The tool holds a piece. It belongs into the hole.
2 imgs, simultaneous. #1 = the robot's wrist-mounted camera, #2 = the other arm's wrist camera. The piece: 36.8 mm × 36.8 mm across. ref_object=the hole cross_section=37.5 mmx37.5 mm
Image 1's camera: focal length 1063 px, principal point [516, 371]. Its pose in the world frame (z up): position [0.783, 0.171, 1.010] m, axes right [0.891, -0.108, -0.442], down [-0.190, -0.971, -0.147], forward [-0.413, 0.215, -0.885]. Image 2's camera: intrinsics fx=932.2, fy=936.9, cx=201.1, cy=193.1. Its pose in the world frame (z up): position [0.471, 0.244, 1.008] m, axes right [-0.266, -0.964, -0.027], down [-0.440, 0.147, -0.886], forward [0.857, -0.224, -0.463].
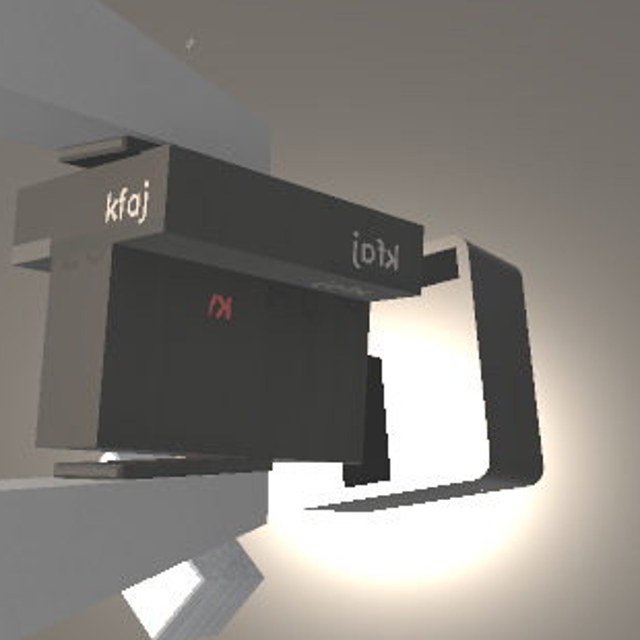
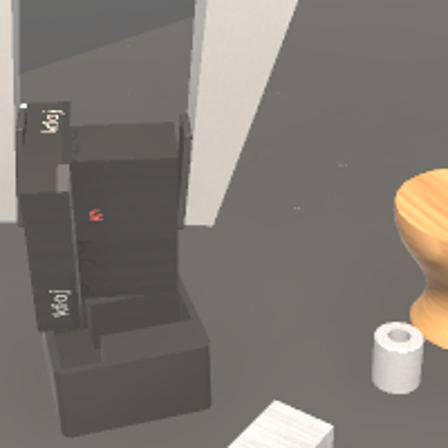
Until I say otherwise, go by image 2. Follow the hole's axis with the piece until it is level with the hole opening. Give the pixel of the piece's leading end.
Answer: [111, 314]
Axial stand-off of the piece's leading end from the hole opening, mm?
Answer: 12.2 mm
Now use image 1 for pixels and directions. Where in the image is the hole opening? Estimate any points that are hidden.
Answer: [372, 374]
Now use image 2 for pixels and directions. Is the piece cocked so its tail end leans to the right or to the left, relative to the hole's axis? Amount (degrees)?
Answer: 1 degree right
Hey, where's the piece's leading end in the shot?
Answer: [108, 277]
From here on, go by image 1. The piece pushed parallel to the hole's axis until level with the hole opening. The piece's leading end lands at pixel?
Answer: [377, 362]
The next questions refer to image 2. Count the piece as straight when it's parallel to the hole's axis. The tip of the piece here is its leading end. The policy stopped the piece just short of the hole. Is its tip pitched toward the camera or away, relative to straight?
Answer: Its tip is pitched away from the camera.
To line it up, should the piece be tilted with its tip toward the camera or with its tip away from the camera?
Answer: Tilt it 12° with its tip toward the camera.
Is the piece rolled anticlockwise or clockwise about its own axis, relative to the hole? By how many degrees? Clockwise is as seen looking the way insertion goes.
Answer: 10 degrees clockwise
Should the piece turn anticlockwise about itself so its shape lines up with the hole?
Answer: yes
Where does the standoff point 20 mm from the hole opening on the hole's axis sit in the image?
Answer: [114, 254]
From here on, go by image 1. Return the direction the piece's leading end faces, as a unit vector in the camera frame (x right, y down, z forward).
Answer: [0.61, 0.11, 0.78]
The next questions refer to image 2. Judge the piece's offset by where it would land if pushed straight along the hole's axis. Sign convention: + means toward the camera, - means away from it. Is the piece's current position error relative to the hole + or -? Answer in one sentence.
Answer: The error is -.
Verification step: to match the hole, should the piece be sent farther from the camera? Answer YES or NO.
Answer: NO
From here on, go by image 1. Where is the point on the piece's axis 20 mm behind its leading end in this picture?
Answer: [235, 333]
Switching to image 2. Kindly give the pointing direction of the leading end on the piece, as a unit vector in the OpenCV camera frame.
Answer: [-0.02, 0.78, 0.63]
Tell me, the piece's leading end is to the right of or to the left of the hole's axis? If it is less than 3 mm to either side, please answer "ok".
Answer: ok
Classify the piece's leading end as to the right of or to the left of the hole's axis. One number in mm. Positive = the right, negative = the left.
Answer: -2.1
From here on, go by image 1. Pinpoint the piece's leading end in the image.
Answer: [336, 350]
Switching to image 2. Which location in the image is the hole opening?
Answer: [119, 315]
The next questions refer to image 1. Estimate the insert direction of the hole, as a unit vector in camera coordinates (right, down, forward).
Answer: [0.44, 0.15, 0.89]
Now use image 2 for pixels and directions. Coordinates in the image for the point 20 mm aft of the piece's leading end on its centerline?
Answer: [105, 221]
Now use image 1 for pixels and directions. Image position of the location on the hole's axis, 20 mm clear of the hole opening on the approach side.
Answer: [301, 356]
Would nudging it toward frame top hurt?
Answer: Yes
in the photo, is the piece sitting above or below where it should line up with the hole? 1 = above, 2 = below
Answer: 1
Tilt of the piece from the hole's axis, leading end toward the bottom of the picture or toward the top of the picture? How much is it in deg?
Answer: 4 degrees up
